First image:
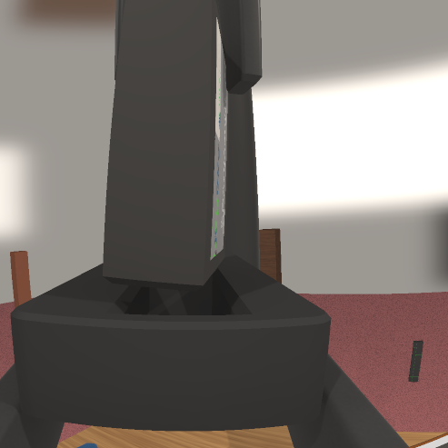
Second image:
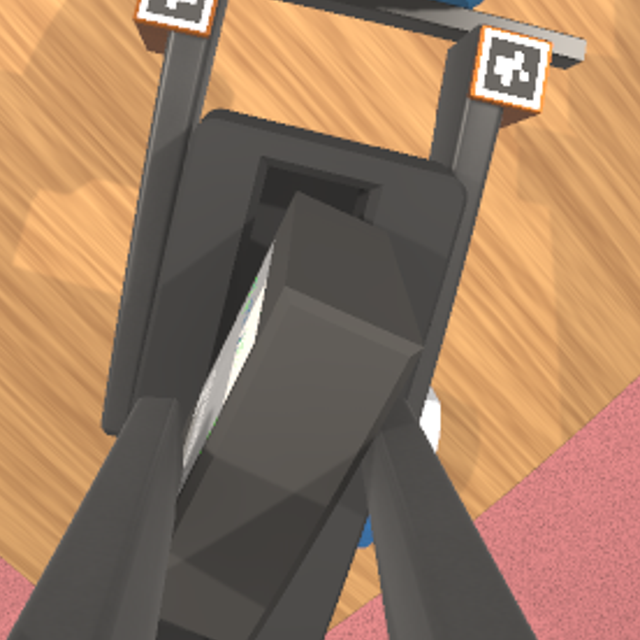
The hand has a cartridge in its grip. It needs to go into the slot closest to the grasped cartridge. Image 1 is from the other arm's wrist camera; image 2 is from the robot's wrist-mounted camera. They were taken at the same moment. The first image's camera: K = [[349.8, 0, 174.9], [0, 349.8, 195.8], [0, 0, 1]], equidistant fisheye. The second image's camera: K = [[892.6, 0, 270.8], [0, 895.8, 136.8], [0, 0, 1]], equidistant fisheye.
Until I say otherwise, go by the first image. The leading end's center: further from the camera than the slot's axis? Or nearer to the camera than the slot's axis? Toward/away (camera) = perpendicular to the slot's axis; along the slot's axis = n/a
further

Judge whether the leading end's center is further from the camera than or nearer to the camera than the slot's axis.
further

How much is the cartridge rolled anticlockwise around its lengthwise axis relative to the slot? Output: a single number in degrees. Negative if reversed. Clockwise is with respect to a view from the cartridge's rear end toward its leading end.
-11

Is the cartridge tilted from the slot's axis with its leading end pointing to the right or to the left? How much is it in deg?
2 degrees left

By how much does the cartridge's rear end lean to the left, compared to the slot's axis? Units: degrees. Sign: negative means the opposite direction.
-2

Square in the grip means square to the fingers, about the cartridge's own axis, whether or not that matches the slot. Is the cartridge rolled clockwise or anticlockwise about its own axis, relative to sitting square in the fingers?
clockwise

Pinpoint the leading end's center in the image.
[179, 270]

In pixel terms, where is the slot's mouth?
[180, 283]

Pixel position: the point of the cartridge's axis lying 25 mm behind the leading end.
[184, 173]

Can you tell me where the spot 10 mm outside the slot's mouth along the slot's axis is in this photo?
[180, 244]

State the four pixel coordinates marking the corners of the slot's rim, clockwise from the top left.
[149, 268], [212, 268], [239, 311], [118, 310]

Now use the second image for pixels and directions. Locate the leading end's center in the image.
[282, 330]

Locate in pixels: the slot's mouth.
[285, 312]

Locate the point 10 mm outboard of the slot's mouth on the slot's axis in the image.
[285, 329]

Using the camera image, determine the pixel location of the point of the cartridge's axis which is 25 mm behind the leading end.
[277, 379]

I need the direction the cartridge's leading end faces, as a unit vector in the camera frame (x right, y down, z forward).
[0.05, -0.13, 0.99]

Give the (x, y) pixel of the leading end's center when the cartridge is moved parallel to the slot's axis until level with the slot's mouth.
[282, 325]

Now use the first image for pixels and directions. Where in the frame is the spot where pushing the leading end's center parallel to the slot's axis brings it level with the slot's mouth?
[179, 281]

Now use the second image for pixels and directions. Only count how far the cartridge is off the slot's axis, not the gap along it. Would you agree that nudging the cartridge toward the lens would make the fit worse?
No

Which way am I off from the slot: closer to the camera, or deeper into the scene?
Deeper into the scene.
